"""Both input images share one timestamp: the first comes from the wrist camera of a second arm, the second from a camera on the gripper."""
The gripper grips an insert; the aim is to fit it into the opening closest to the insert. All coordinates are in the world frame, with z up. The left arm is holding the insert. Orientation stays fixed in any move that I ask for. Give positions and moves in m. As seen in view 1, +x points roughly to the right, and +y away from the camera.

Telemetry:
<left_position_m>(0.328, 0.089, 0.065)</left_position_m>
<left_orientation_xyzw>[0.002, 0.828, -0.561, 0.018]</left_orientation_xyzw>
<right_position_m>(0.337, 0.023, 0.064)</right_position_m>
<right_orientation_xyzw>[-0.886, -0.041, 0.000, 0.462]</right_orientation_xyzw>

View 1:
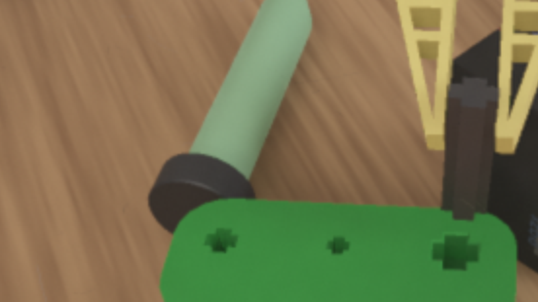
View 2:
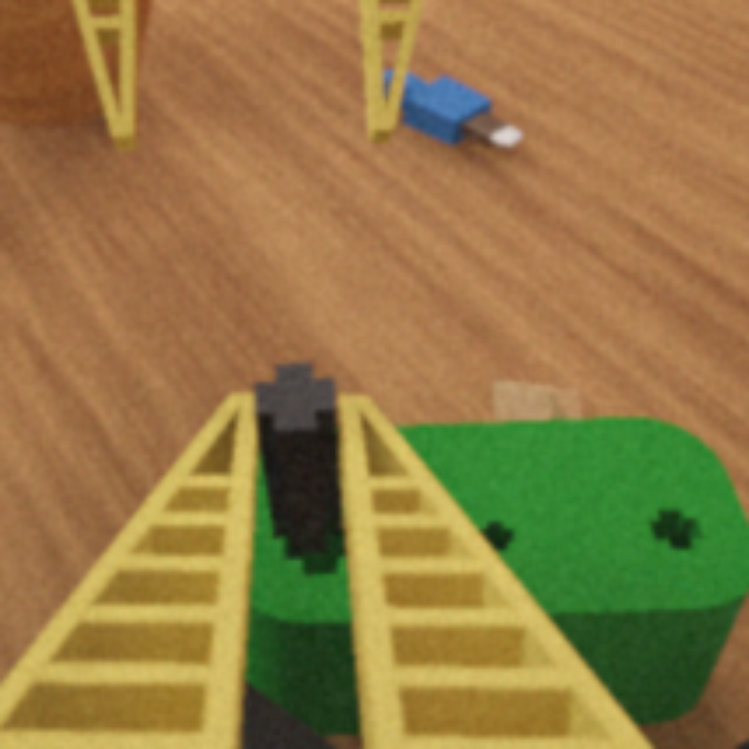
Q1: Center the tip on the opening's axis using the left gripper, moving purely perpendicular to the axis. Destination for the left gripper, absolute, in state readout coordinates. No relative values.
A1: (0.327, 0.085, 0.065)
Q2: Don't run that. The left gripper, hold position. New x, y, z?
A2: (0.328, 0.089, 0.065)
